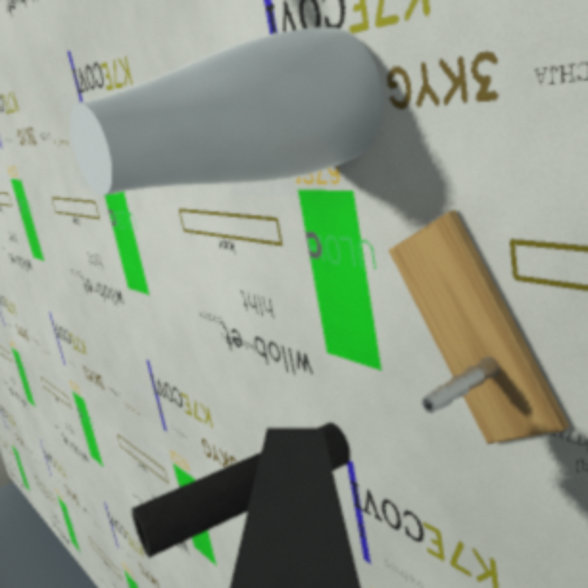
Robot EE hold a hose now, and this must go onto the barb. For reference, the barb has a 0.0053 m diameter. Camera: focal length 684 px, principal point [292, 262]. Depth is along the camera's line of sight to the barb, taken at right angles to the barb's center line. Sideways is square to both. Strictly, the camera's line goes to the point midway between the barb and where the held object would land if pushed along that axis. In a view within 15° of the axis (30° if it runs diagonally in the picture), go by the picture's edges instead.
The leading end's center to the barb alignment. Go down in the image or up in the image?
Down

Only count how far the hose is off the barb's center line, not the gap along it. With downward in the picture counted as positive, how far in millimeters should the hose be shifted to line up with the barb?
+3.2 mm

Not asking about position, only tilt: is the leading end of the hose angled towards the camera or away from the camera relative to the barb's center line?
Towards

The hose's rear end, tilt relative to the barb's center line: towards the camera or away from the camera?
Away

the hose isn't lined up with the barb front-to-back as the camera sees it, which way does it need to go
forward, toward the camera

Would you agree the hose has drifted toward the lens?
No

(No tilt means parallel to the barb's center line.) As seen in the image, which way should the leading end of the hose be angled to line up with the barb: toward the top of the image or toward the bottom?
top

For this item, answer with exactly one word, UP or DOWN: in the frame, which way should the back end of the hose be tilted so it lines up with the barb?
DOWN
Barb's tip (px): [428, 405]
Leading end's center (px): [338, 442]
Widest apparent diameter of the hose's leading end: 46 px
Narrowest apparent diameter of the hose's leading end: 19 px
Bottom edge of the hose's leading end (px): [348, 463]
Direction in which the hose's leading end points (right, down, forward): [0.85, -0.25, 0.46]
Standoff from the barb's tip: 24.3 mm
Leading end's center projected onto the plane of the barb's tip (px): [414, 396]
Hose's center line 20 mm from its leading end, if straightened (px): [264, 487]
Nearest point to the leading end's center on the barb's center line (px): [351, 452]
